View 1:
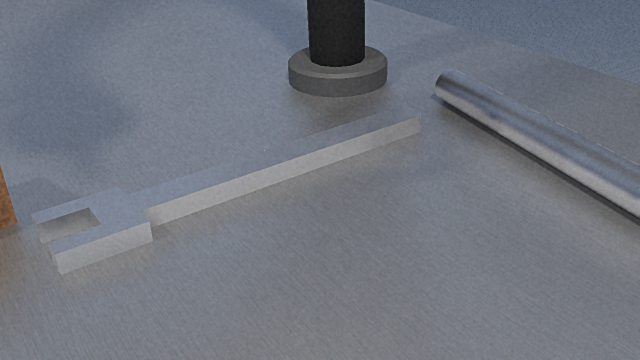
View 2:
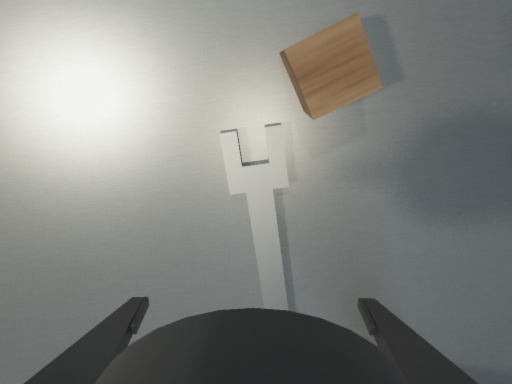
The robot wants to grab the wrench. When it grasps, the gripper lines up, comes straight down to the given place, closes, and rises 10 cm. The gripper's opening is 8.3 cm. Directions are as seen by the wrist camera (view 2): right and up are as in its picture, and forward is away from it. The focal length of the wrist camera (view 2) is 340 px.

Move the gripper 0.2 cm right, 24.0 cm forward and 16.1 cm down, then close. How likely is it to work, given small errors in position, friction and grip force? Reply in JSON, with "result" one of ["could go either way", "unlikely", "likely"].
{"result": "unlikely"}
